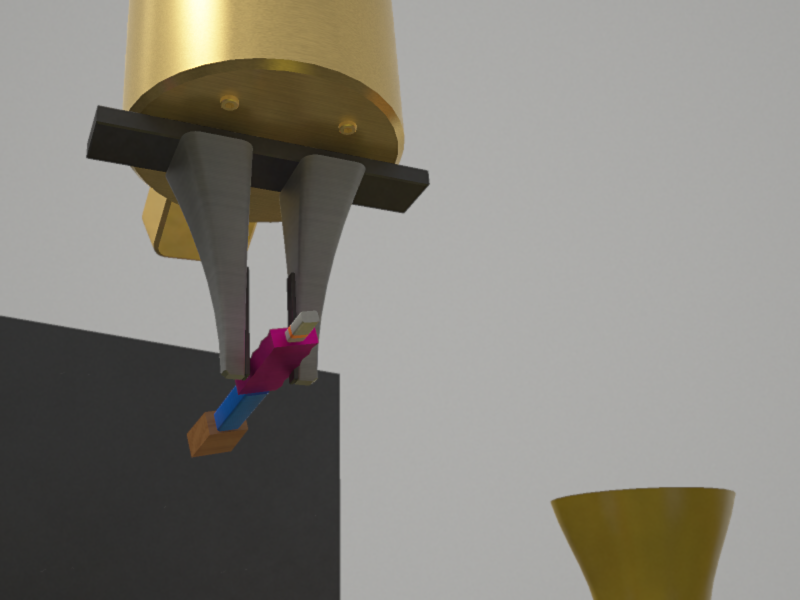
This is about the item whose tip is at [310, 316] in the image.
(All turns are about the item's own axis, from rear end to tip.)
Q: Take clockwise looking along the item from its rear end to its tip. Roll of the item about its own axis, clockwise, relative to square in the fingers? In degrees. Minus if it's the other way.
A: 12
